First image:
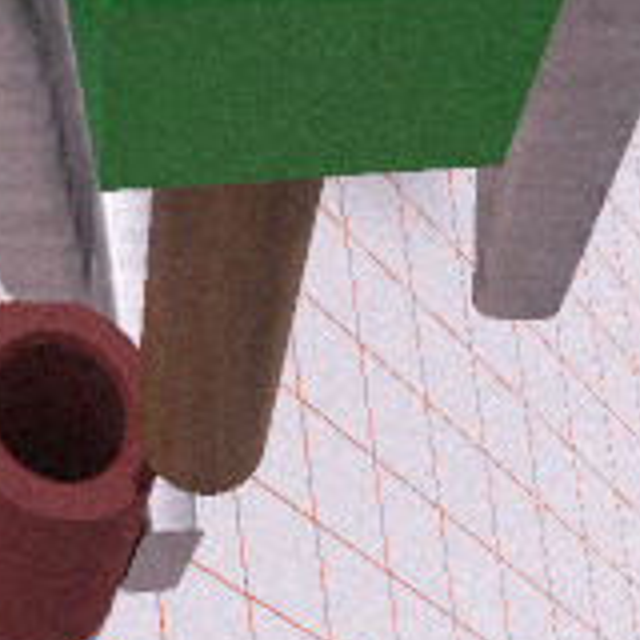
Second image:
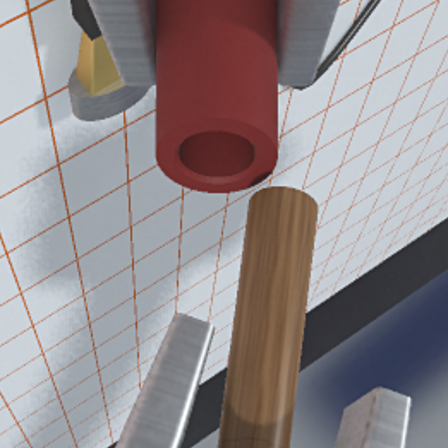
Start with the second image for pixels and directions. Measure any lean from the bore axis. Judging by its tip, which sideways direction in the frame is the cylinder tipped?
Right
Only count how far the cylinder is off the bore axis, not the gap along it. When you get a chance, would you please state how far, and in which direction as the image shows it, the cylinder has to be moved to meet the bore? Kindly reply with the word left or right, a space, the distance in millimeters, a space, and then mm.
left 10 mm
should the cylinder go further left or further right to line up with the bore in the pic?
further left
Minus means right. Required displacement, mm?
10 mm
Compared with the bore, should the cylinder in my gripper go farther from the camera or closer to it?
It should go closer to the camera.
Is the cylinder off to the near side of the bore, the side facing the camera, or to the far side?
far
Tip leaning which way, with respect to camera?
Away from the camera.
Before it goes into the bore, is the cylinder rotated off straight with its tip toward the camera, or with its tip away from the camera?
It's rotated with its tip away from the camera.
